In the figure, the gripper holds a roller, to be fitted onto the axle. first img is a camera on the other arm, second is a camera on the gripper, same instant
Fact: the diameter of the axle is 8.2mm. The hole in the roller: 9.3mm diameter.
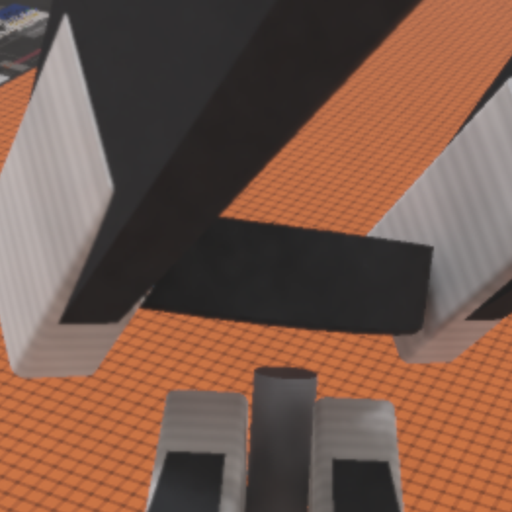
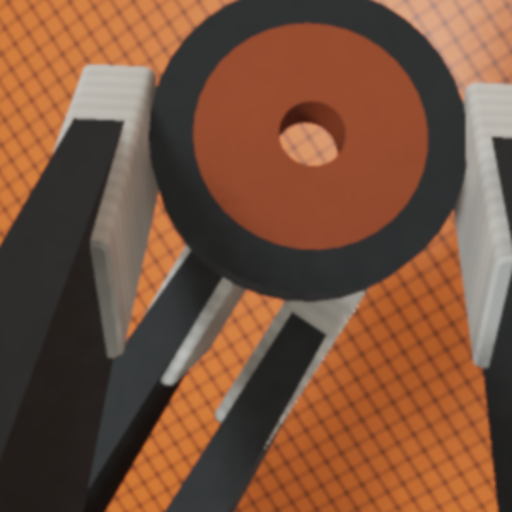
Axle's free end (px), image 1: (286, 372)
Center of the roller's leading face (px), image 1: (250, 311)
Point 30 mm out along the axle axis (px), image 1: (303, 126)
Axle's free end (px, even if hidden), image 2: (324, 191)
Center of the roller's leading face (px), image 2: (306, 153)
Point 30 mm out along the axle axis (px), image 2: (330, 151)
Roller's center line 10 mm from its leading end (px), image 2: (312, 134)
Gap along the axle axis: 7 mm
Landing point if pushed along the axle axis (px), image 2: (305, 162)
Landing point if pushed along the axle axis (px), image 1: (247, 366)
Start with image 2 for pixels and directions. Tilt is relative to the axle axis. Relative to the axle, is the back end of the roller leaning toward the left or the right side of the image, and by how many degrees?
Toward the right side, 4.4 degrees
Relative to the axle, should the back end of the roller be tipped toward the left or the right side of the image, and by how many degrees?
Toward the left side, 4.4 degrees
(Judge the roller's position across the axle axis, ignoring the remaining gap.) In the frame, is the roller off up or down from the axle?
up
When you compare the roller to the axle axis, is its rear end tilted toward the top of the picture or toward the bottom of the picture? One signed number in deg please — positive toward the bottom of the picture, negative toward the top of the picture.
-3.0
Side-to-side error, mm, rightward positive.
-3 mm
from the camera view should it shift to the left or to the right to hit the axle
to the right
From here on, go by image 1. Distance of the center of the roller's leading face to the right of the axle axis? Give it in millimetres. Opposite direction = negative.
-5
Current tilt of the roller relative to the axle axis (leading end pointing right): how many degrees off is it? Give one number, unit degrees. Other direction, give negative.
-2.2
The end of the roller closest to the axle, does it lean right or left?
It leans left.
